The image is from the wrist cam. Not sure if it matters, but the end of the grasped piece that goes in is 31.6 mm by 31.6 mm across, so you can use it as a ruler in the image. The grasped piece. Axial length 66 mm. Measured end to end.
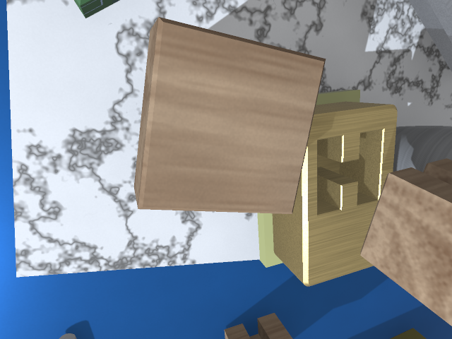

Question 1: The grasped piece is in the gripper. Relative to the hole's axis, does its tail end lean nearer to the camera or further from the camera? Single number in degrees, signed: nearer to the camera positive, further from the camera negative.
-14
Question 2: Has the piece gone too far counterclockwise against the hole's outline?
No
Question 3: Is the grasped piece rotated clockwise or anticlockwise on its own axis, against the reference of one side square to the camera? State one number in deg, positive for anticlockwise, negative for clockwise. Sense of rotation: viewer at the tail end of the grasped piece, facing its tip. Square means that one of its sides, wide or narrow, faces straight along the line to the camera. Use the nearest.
28
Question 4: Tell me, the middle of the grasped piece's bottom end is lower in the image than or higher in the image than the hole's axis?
lower
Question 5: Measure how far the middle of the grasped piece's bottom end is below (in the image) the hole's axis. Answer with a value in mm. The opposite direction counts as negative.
4.6
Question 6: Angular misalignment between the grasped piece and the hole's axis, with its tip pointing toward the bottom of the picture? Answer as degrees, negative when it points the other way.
-7
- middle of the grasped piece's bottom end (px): (401, 205)
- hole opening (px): (350, 172)
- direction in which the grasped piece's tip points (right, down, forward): [-0.48, -0.42, 0.77]
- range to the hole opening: 14.0 cm
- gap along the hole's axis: 26.8 mm
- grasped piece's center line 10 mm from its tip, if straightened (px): (428, 216)
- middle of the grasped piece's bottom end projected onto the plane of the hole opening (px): (348, 183)
